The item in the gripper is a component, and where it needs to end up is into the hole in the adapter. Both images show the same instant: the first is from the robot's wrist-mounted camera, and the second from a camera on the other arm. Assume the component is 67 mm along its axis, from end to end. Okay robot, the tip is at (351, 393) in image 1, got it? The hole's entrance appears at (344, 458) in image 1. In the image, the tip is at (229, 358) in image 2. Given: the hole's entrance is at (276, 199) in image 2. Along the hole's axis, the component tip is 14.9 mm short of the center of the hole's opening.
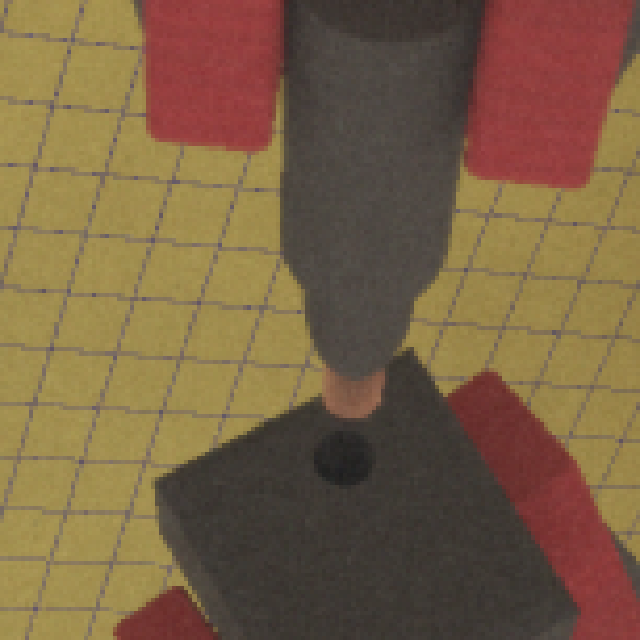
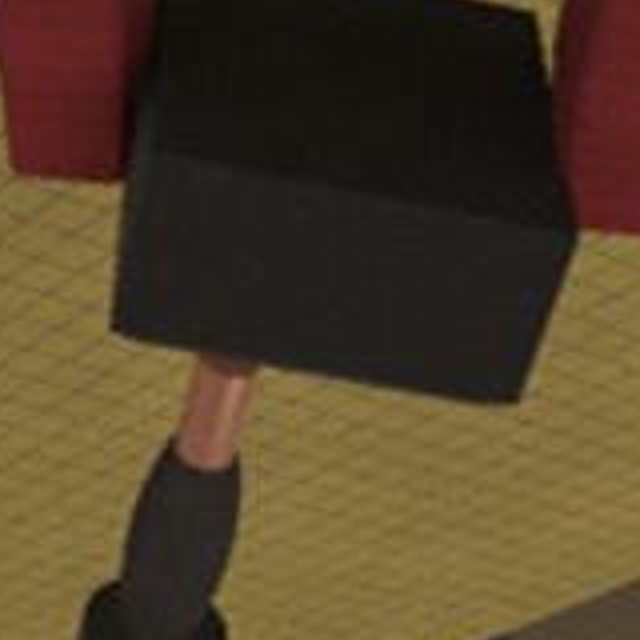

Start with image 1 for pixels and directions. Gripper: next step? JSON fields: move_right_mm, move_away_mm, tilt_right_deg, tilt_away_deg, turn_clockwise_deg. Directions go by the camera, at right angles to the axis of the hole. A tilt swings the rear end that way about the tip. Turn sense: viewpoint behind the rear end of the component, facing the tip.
{"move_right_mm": -0.2, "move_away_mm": 0.0, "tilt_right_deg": 0, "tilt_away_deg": 0, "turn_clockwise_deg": 0}
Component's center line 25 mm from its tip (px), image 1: (362, 262)
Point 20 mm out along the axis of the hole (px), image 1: (351, 368)
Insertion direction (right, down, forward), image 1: [-0.07, 0.42, 0.90]
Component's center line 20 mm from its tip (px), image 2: (177, 548)
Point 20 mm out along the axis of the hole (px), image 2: (217, 408)
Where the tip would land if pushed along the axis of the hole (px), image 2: (274, 200)
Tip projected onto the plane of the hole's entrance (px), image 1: (346, 458)
